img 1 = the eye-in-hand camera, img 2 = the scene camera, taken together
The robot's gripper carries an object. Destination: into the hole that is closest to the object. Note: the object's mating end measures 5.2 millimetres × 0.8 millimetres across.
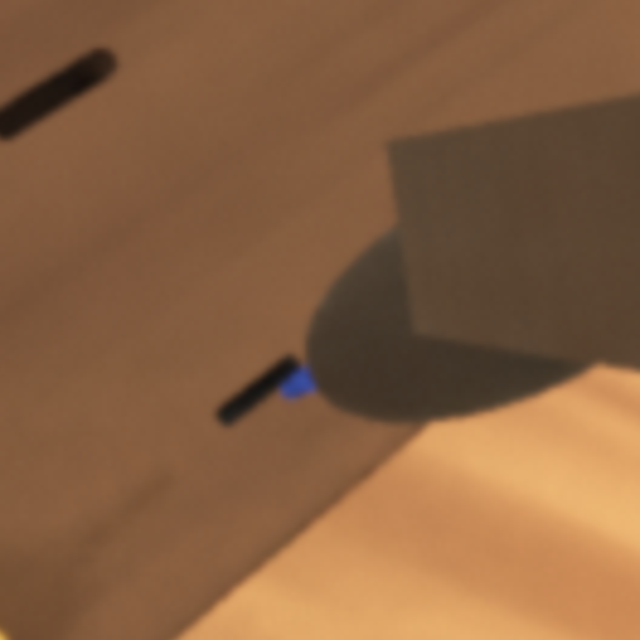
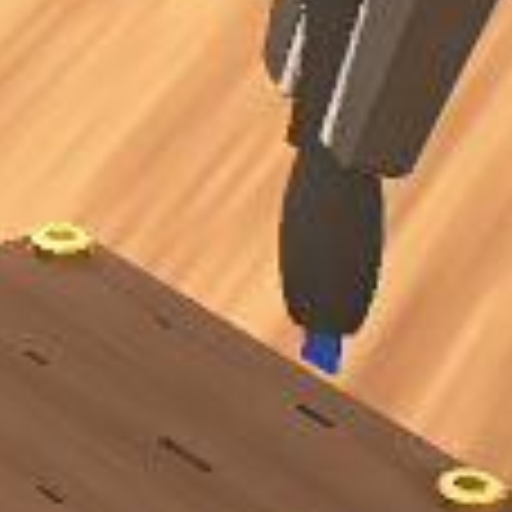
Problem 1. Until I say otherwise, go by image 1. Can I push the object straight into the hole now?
Yes. It's lined up and straight, so push it straight in.
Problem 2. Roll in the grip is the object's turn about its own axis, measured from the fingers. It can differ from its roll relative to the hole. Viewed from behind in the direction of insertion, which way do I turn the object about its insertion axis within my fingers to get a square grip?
Clockwise
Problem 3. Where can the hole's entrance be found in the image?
[259, 390]
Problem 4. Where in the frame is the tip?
[319, 365]
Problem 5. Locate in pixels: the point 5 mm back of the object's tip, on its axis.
[377, 341]
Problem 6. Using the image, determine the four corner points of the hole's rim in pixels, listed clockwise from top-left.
[212, 411], [291, 351], [303, 369], [226, 430]
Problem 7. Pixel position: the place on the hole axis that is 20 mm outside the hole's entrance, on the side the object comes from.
[496, 291]
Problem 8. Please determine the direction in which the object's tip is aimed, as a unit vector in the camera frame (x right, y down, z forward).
[-0.62, 0.22, 0.76]
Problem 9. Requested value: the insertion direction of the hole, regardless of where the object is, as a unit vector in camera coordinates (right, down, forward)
[-0.62, 0.22, 0.76]
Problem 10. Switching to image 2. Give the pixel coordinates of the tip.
[319, 366]
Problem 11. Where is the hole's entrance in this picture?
[315, 416]
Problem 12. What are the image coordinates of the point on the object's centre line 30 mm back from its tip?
[343, 92]
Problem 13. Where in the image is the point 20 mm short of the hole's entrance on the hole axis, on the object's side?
[330, 237]
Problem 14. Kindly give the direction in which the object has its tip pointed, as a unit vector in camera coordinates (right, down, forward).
[-0.02, 0.94, 0.33]
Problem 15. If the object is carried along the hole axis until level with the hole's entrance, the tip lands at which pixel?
[315, 416]
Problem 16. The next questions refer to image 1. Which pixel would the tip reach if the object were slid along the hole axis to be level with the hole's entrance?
[259, 390]
